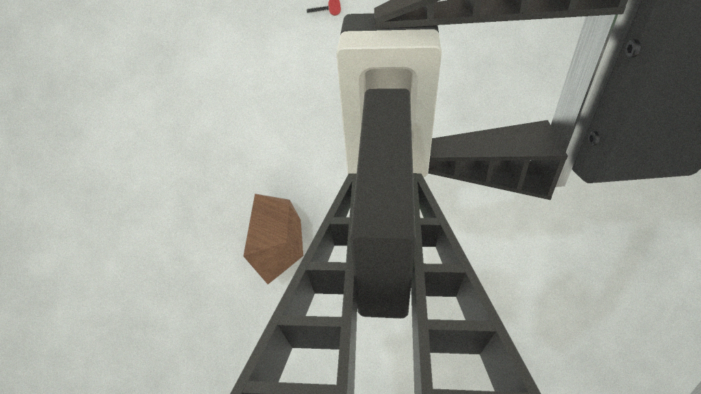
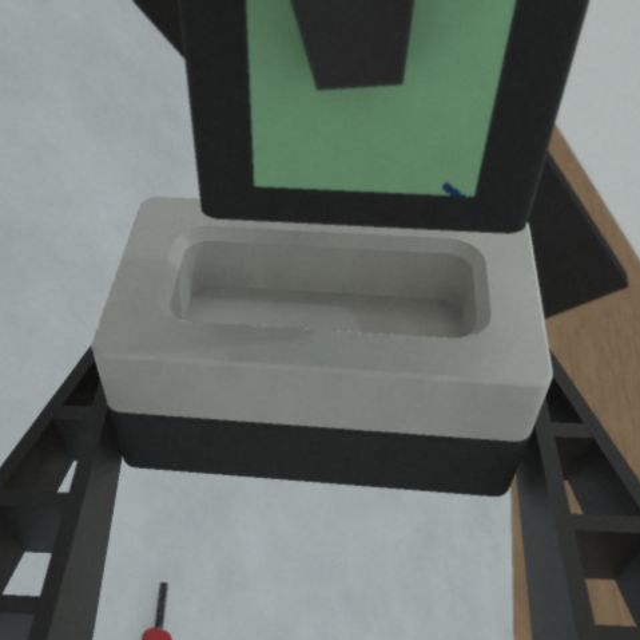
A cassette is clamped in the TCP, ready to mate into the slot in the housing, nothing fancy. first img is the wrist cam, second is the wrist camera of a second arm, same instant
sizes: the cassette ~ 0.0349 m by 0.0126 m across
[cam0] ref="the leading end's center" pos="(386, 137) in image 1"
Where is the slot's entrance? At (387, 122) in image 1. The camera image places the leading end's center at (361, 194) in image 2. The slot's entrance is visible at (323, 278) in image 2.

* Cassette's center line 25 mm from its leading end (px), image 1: (385, 197)
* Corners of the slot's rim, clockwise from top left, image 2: (186, 231), (473, 246), (480, 331), (163, 311)
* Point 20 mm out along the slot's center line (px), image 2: (329, 135)
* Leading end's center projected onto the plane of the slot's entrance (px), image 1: (387, 112)
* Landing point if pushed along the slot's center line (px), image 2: (354, 279)

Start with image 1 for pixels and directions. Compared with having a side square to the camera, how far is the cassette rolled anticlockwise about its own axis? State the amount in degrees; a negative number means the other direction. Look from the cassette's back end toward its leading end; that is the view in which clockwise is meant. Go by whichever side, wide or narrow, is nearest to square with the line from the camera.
1
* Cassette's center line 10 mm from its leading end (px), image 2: (368, 112)
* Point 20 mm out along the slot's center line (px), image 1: (386, 162)

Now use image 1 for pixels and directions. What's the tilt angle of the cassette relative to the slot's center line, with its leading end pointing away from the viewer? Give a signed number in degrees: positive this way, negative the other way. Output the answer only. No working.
0

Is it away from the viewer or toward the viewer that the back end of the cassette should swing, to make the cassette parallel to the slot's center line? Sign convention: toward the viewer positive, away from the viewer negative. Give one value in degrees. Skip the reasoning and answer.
0

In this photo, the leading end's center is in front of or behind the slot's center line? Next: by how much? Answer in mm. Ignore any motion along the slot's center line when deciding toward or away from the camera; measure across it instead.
3.9 mm in front
